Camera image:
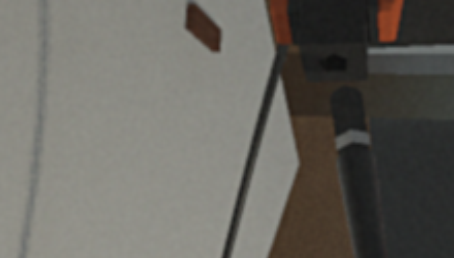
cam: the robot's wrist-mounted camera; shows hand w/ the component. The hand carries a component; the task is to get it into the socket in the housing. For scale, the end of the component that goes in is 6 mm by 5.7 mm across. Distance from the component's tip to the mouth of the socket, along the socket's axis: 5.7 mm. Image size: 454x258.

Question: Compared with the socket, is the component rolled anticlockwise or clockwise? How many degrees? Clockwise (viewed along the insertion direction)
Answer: Anticlockwise, 2°
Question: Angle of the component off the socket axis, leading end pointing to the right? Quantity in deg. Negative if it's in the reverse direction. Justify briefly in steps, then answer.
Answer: Leading end at (345, 91)
30 mm back along its center line: (368, 243)
If it were straight, that would be at (344, 246)
The difference has a component of 23.9 px to the right
At about 5.83 px/mm, that's 23.9 / 5.83 = 4.1 mm
Its rear end leans asin(4.1 / 30) = 8° that way, so its leading end points to the left
=> -8
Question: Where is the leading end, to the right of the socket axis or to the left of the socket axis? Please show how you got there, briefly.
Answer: Leading end at (345, 91), socket at (334, 63)
Gap along the axis ≈ 5.7 mm
Pushed straight in, it lands at (345, 65)
Its miss has a component of 10.4 px to the right
Scale that way ≈ 5.33 px/mm
Offset = 10.4 / 5.33 = 2.0 mm
=> Right
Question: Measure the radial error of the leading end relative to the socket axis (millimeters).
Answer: 2.0 mm
